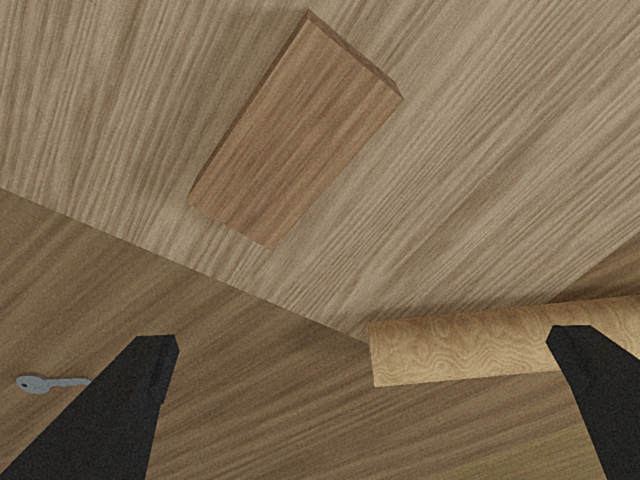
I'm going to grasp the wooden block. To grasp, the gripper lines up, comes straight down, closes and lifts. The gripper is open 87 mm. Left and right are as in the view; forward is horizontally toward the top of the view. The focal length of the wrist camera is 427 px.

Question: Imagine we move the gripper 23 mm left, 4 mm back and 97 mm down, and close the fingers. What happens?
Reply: It's held firmly, and lifts cleanly.

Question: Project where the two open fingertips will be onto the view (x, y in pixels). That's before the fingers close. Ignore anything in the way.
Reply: (182, 167) and (387, 163)

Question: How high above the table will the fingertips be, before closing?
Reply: 14 mm

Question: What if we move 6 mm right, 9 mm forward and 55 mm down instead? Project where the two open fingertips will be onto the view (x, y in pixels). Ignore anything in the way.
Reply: (234, 190) and (501, 184)

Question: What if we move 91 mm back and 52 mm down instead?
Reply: (245, 383) and (434, 378)

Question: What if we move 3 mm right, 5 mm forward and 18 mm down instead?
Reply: (201, 276) and (533, 269)

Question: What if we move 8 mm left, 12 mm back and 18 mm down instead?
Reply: (172, 318) and (477, 311)

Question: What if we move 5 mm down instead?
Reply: (182, 326) and (539, 318)

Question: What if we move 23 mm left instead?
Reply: (77, 343) and (449, 334)
